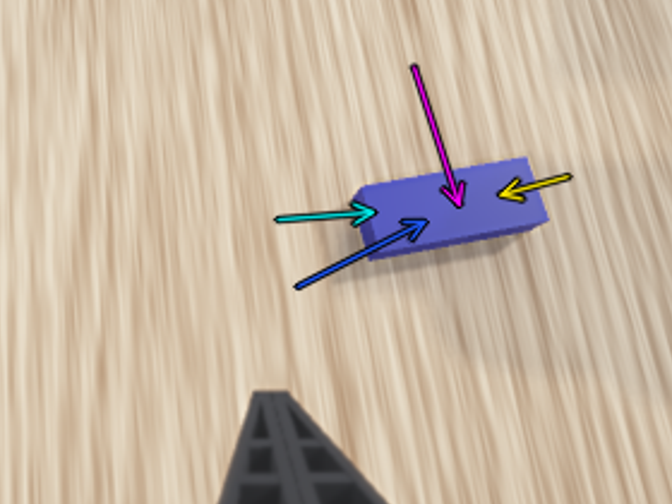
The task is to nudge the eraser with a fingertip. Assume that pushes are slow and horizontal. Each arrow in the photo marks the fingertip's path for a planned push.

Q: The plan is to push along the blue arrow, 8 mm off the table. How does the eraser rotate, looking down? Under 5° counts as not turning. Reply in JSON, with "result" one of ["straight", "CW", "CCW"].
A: {"result": "straight"}
